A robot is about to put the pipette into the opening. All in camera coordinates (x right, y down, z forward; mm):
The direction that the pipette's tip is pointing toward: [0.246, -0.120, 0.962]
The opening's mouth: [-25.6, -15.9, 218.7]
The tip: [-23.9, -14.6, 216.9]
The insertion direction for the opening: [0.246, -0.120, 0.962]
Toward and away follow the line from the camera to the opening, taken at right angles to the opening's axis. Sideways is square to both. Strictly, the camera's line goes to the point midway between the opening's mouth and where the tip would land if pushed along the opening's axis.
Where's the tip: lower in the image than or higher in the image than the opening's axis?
lower
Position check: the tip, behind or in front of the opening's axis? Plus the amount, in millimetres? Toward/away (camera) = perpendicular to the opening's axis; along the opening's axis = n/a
in front, 2.0 mm
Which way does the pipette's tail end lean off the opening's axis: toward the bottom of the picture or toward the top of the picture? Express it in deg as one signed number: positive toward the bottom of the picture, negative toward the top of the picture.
0
